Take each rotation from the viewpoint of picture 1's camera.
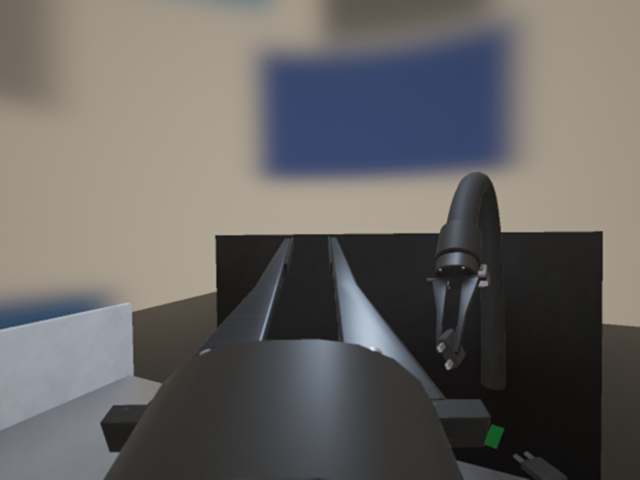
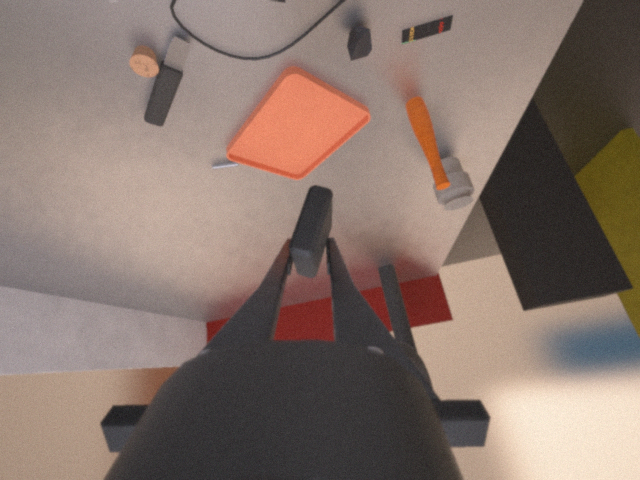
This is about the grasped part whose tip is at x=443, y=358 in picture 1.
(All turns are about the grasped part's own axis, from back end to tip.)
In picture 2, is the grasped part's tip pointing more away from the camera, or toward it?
away
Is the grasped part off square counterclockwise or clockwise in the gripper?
counterclockwise
